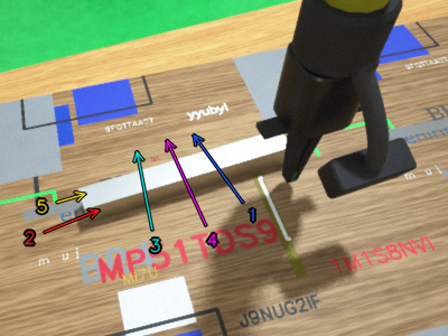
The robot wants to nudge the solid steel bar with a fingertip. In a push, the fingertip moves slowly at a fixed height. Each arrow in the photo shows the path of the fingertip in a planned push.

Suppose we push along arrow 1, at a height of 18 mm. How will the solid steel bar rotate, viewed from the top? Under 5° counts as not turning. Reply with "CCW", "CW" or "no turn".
CCW
